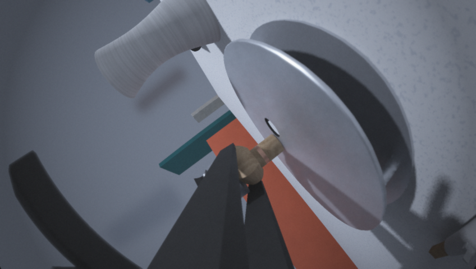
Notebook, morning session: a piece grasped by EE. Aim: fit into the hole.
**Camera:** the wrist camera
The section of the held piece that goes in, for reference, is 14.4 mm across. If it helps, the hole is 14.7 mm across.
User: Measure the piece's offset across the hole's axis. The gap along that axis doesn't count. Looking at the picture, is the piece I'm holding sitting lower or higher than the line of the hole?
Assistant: lower
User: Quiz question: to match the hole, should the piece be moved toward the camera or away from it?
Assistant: Toward it
